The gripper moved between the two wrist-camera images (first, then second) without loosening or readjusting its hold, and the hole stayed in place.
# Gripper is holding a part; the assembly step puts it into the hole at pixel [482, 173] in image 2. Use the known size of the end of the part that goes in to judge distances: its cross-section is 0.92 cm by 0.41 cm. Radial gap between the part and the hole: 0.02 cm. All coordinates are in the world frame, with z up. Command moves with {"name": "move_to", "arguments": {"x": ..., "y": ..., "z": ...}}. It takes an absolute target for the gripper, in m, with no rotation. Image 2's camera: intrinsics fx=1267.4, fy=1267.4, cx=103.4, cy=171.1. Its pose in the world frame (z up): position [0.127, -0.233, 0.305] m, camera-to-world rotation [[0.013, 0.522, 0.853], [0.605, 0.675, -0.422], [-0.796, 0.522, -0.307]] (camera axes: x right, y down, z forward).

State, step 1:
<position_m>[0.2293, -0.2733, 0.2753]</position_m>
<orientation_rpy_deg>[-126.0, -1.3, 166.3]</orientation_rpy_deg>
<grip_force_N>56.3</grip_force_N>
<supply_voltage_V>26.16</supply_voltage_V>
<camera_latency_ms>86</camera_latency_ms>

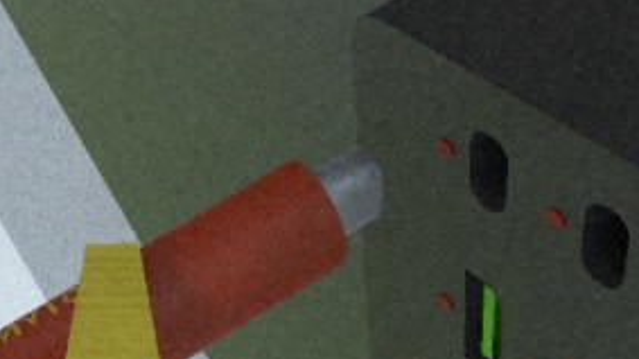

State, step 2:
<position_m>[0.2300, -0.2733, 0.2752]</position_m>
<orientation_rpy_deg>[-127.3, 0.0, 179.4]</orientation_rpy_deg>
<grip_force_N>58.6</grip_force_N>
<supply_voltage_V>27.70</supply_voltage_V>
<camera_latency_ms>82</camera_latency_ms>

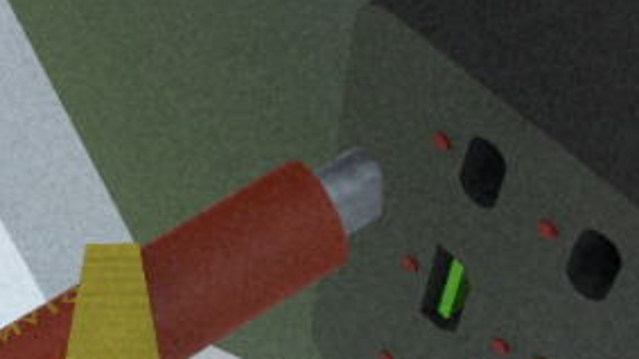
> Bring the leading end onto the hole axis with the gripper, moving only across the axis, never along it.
{"name": "move_to", "arguments": {"x": 0.2321, "y": -0.2681, "z": 0.2752}}
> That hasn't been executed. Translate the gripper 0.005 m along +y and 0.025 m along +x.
{"name": "move_to", "arguments": {"x": 0.2550, "y": -0.2683, "z": 0.2752}}
